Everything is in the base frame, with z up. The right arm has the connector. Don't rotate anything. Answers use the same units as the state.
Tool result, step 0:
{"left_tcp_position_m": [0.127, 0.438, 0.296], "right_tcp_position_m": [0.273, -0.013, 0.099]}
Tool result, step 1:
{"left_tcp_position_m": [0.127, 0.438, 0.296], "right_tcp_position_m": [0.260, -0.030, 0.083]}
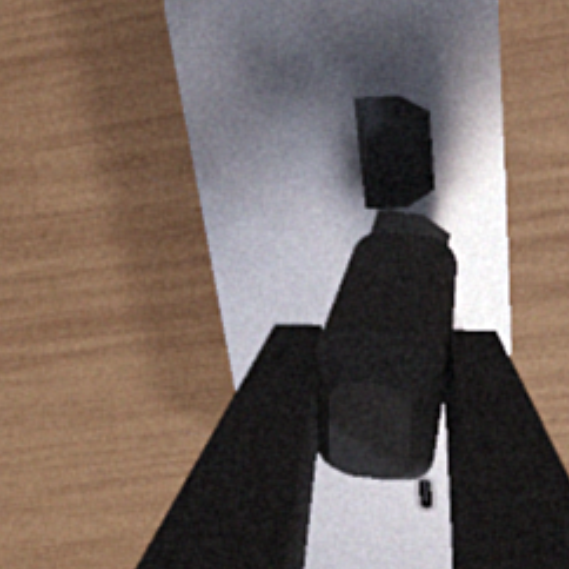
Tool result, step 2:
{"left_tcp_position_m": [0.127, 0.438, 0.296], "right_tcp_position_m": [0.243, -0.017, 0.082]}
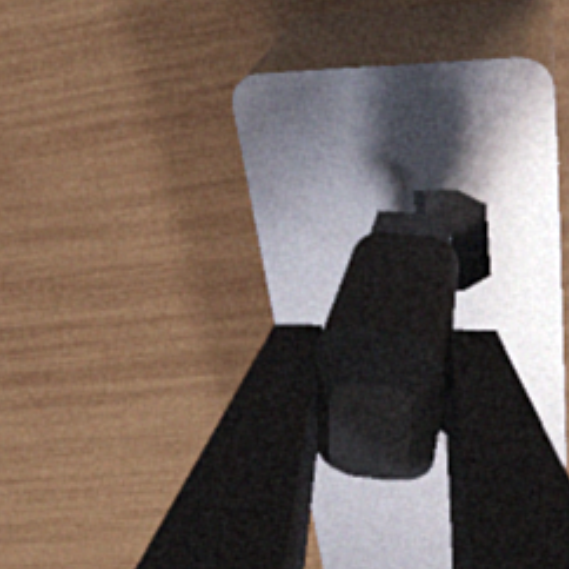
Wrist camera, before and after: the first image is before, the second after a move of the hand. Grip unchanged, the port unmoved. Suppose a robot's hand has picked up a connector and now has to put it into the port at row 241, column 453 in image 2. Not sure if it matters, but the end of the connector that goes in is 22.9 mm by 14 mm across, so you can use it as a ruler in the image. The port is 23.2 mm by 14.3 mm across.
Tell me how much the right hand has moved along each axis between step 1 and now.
[-0.017, 0.013, -0.001]
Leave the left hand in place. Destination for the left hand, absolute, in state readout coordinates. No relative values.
[0.127, 0.438, 0.296]
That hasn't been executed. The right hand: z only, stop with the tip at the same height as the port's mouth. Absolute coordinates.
[0.243, -0.017, 0.072]
